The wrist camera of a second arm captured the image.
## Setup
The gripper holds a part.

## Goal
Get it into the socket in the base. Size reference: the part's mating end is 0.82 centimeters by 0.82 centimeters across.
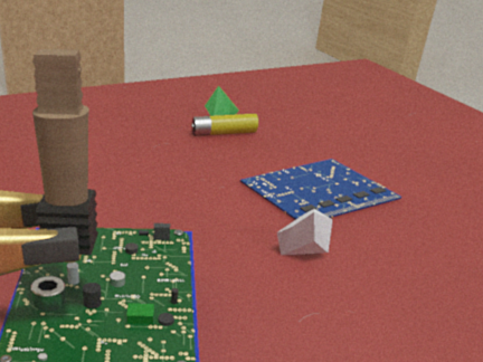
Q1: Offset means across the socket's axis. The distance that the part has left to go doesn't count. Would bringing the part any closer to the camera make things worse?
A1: No

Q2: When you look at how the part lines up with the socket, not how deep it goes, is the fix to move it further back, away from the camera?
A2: No

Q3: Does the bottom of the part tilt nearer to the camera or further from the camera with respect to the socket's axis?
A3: nearer

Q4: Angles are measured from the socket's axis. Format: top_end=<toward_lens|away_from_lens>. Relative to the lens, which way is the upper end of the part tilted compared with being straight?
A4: top_end=away_from_lens

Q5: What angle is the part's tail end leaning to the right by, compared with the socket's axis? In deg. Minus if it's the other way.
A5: 0

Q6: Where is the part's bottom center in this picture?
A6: (70,258)

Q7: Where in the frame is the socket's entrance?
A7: (47,285)

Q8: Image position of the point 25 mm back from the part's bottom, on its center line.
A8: (66,202)

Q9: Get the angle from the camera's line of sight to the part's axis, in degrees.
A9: 60

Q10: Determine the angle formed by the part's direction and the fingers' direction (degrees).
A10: 91

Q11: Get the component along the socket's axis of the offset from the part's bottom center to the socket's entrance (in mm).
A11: 12

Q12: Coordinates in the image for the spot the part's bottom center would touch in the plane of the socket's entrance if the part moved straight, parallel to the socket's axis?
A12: (72,281)

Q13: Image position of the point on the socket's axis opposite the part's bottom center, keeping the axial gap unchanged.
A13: (45,261)
